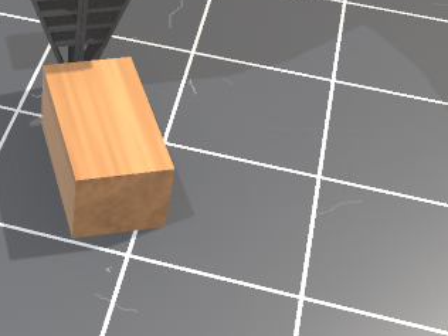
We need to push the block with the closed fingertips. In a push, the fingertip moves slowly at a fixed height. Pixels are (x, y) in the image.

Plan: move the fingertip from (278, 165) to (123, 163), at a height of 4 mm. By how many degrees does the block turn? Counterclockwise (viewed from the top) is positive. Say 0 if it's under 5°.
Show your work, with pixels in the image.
In the image, it goes mostly left.
The center of mass is at (102, 144). Projected to the push's height, it's at (100, 163).
The push's line passes through the center of mass.
Pushing left, through the center of mass, slides it with almost no turn.
Answer: 0
